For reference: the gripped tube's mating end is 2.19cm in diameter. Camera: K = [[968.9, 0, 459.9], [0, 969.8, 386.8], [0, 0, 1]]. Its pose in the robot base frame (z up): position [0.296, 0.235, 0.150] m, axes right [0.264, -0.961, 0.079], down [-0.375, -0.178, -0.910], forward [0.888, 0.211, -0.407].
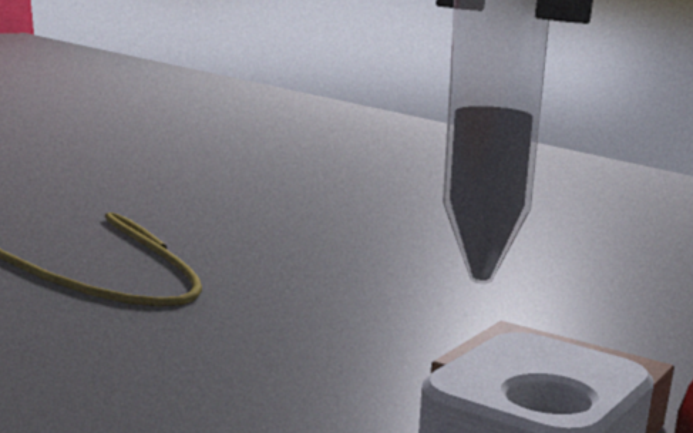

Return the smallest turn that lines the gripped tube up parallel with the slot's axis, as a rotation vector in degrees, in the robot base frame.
[0, 2, 0]
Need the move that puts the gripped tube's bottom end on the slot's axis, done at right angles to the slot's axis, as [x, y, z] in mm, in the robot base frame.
[-1.4, -21.3, 0.0]
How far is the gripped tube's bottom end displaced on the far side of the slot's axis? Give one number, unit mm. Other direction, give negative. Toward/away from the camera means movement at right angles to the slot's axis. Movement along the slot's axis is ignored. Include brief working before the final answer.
Lower end at [481, 280], slot at [549, 392]
Gap along the axis ≈ 26.9 mm
Pushed straight in, it lands at [472, 376]
Its miss has a component of 7.7 px away from the camera
Scale that way ≈ 1.52 px/mm
Offset = 7.7 / 1.52 = 5.1 mm
Answer: 5.1
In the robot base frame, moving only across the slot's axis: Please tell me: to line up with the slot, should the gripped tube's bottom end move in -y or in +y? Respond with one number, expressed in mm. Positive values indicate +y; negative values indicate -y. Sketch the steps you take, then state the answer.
Move right ≈ 20.7 mm, along [0.18, -0.98, 0.00]
Move away from the camera ≈ -5.1 mm, along [0.98, 0.18, 0.00]
y: 20.7 × -0.98 + -5.1 × 0.18 = -21.2 mm
Answer: -21.2
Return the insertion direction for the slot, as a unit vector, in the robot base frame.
[0.00, 0.00, -1.00]
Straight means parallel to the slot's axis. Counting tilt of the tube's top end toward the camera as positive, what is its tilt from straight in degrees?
2°
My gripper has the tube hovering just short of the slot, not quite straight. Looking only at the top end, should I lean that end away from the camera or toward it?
Away from the camera.
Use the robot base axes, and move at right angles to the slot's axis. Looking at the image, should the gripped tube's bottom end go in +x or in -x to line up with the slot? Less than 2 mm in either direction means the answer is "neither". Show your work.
Move right ≈ 20.7 mm, along [0.18, -0.98, 0.00]
Move away from the camera ≈ -5.1 mm, along [0.98, 0.18, 0.00]
x: 20.7 × 0.18 + -5.1 × 0.98 = -1.3 mm
Answer: neither
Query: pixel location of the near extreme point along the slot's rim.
[549, 411]
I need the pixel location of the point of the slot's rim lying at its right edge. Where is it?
[592, 397]
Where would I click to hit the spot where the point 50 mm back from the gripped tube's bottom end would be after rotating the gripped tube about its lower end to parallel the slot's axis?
[499, 76]
